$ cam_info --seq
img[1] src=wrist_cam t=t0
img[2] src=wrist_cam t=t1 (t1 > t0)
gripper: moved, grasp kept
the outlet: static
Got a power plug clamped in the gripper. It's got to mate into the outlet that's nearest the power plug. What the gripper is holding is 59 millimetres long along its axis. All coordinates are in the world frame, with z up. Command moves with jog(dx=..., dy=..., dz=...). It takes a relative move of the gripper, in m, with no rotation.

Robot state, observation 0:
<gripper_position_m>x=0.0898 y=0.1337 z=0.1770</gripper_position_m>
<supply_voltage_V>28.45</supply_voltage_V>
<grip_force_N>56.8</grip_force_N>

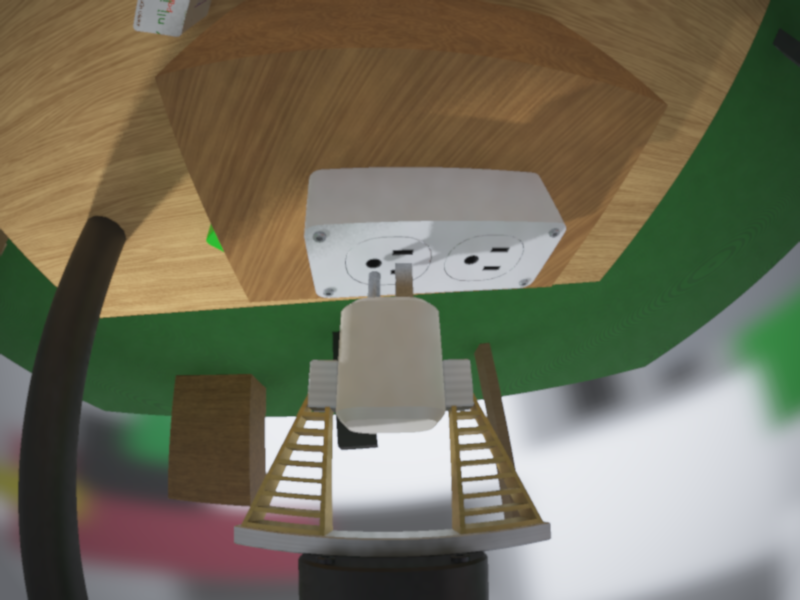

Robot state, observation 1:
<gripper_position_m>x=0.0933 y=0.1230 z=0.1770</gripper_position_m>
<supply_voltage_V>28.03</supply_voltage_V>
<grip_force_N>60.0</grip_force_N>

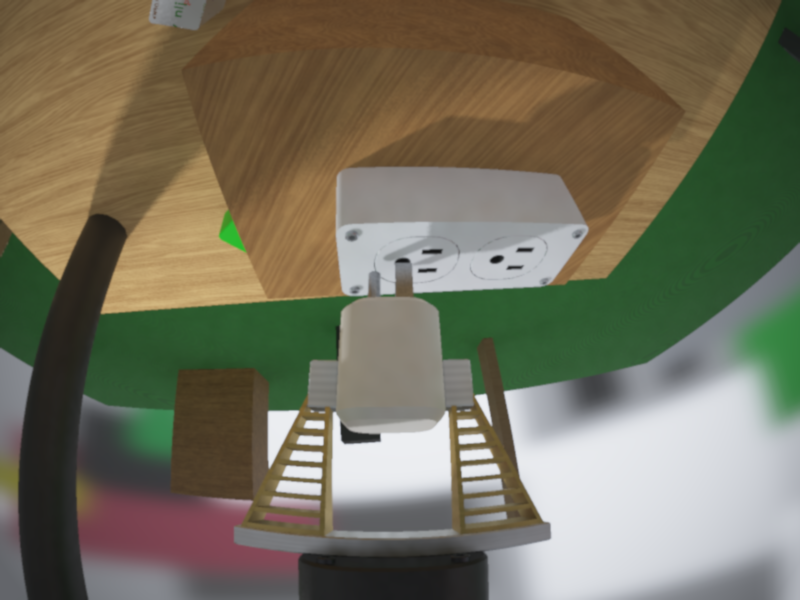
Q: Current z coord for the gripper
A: 0.1770
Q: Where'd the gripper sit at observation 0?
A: x=0.0898 y=0.1337 z=0.1770
